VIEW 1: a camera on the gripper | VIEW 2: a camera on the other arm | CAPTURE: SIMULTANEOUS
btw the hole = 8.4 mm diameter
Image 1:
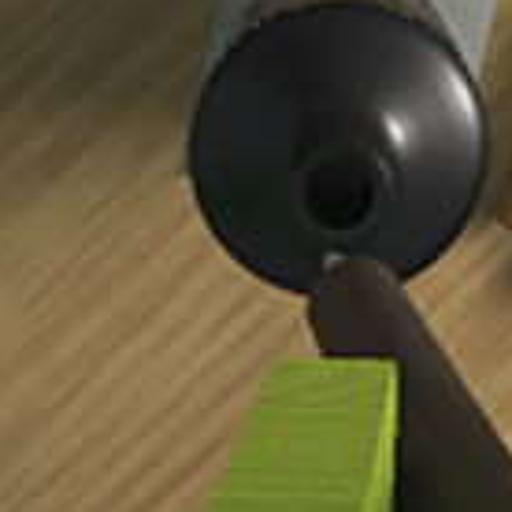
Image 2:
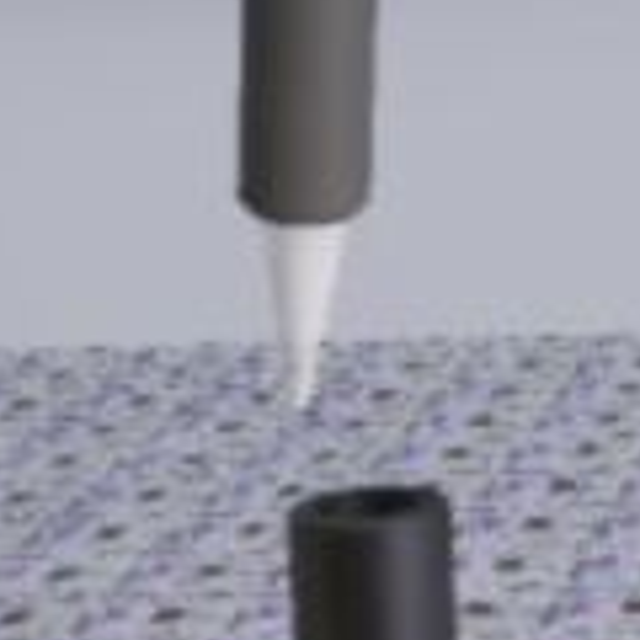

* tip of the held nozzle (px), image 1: (329, 258)
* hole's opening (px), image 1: (339, 194)
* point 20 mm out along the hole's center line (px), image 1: (338, 242)
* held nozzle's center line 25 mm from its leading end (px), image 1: (370, 336)
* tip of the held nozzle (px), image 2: (297, 404)
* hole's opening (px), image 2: (368, 503)
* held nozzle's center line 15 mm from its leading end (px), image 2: (303, 212)
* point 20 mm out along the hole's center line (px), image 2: (354, 241)
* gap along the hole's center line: 8.4 mm
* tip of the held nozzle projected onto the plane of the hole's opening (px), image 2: (303, 515)
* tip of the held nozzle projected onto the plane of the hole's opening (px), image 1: (330, 237)
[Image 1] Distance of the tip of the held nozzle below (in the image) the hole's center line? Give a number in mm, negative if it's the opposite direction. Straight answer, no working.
5.1
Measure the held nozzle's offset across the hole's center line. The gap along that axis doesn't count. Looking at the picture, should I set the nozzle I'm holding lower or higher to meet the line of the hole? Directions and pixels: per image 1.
higher
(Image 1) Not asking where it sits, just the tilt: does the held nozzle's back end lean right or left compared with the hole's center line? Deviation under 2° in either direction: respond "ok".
right
